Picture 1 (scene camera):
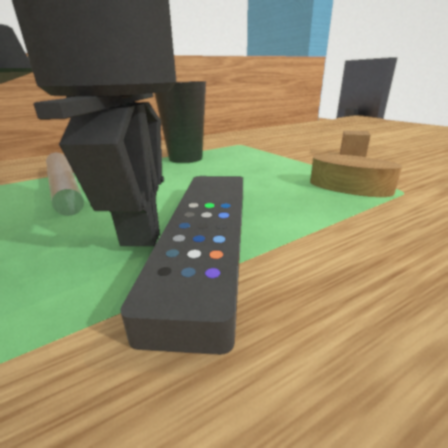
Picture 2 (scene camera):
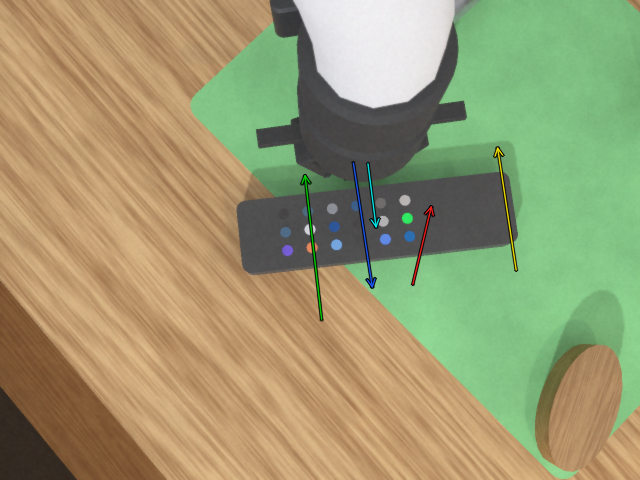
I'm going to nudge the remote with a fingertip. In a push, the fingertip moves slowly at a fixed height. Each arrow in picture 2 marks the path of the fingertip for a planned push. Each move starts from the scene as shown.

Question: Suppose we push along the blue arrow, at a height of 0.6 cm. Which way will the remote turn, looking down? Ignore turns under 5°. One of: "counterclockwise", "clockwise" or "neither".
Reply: counterclockwise

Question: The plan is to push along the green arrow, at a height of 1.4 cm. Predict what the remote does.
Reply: It slides, and turns clockwise by about 40° (seen from above).
